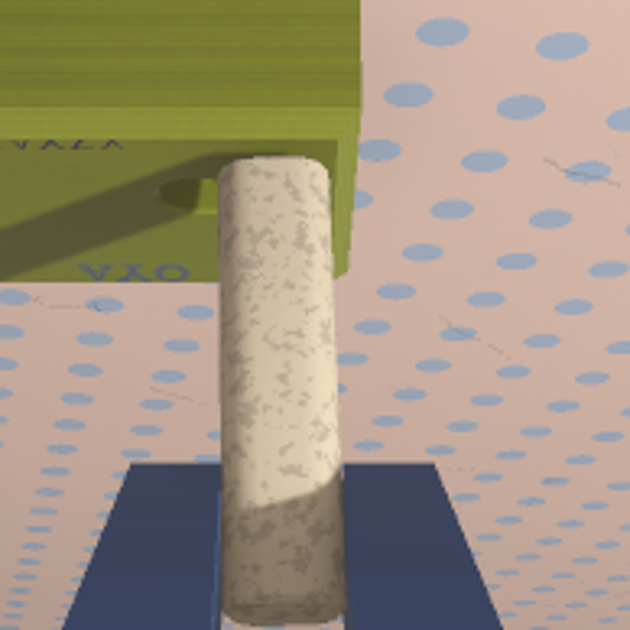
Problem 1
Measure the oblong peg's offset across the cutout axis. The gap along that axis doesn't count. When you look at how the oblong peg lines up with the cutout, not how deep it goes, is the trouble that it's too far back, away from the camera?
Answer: No
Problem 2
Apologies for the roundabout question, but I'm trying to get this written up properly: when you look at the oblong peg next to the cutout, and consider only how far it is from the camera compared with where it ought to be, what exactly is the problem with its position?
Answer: It's too close to the camera
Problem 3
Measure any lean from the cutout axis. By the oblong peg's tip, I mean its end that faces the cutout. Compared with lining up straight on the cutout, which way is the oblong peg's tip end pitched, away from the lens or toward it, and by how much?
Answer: Away from the lens, 7°
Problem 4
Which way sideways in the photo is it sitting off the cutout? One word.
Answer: right
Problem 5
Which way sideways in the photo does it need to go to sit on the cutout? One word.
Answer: left
